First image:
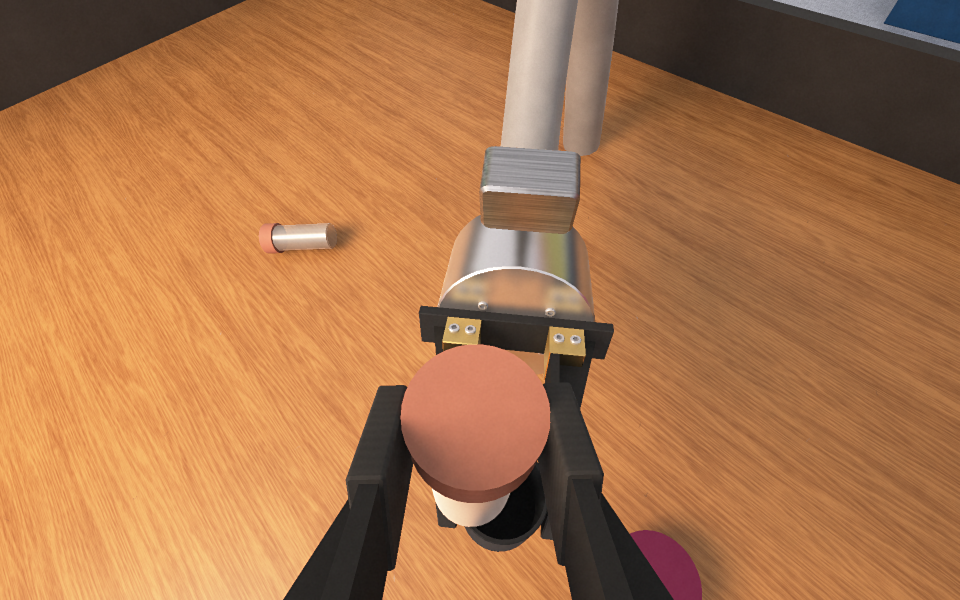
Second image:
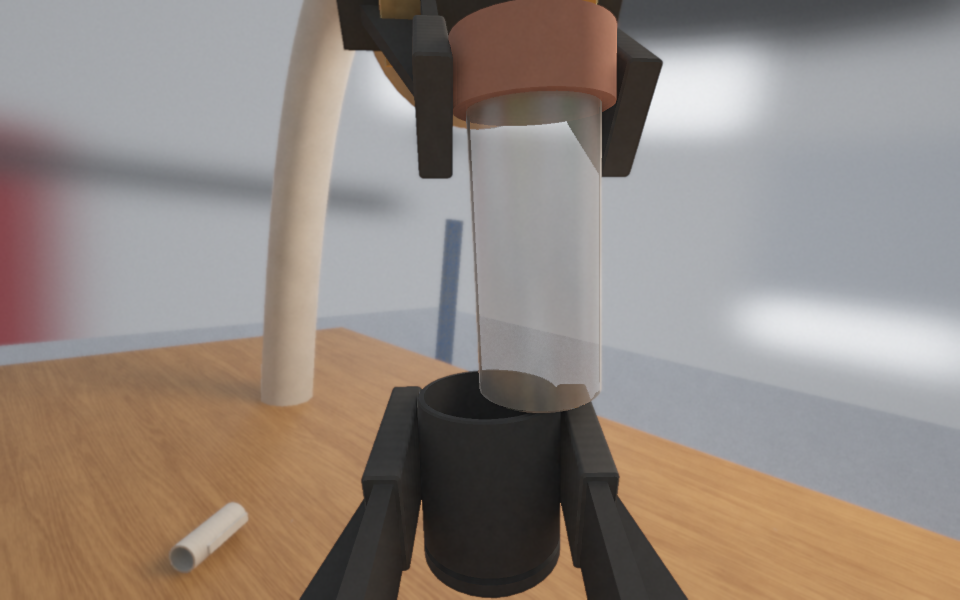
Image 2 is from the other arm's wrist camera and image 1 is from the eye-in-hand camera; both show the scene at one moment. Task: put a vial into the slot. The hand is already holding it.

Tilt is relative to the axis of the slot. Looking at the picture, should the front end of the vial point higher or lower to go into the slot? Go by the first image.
higher

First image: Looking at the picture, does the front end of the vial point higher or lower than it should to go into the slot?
lower

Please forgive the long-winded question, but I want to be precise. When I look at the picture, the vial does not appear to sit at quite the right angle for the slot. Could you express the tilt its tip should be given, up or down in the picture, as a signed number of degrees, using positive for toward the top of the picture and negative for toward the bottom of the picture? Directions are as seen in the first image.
+2°

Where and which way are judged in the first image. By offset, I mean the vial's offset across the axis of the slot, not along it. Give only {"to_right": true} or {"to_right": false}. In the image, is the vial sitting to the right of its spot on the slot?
{"to_right": false}

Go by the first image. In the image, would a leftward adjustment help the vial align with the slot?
No

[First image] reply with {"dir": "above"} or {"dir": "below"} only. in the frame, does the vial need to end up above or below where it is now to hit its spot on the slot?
{"dir": "below"}

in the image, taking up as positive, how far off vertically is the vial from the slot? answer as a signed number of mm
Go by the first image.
+2.4 mm
